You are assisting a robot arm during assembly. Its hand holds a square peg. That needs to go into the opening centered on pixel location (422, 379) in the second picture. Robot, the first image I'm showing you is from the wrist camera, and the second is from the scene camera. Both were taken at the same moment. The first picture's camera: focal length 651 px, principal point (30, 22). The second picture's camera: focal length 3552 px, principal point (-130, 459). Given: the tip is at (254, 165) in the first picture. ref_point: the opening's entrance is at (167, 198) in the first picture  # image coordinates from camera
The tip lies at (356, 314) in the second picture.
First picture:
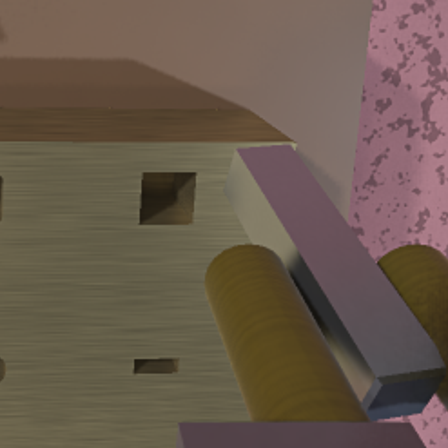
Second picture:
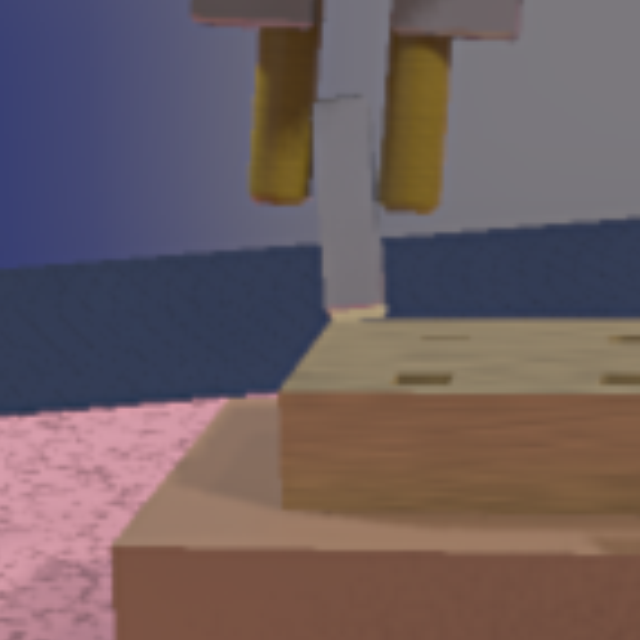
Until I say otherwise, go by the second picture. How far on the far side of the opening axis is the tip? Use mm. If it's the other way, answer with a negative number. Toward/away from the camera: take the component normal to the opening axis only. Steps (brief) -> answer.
The second picture: tip at (356, 314), opening at (422, 379)
The first picture: tip at (254, 165), opening at (167, 198)
Let g be the gap along the axis, d the offset away from the second picture's camera, and s the offset to the right in the second picture
s ≈ -11.3 mm
In the second picture it looks 11.7 mm out along the axis: 0.98 g + 0.21 d = 11.7
In the first picture it looks 3.1 mm out along the axis: 0.48 g + 0.78 d - 0.41 s = 3.1
Solving: g = 14.2 mm, d = -10.7 mm
Answer: -10.7

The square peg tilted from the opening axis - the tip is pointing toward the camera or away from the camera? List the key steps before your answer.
If it were straight, the square peg would be seen about 79° from end-on
It's seen about 102° from end-on
Its rear end leans 102 - 79 = 23° away from the camera, so its tip points toward the camera
Answer: Toward

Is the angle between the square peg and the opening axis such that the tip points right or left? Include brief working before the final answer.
Tip at (356, 314)
30 mm back along its center line: (344, 149)
If it were straight, that would be at (352, 145)
The difference has a component of 8.4 px left
At about 5.73 px/mm, that's 8.4 / 5.73 = 1.5 mm
Its rear end leans asin(1.5 / 30) = 3° that way, so its tip points right
Answer: Right
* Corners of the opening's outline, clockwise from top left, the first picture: (142, 172), (196, 172), (192, 224), (139, 224)
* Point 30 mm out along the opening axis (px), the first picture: (227, 286)
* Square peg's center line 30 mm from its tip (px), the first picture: (359, 332)
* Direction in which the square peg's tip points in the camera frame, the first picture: [-0.16, -0.53, 0.83]
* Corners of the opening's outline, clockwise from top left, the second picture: (397, 372), (455, 372), (448, 385), (389, 385)
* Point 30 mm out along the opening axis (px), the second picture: (418, 214)
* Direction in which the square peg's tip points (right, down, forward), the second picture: [0.05, 0.98, -0.18]
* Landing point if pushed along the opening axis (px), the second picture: (358, 393)
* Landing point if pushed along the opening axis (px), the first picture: (222, 136)
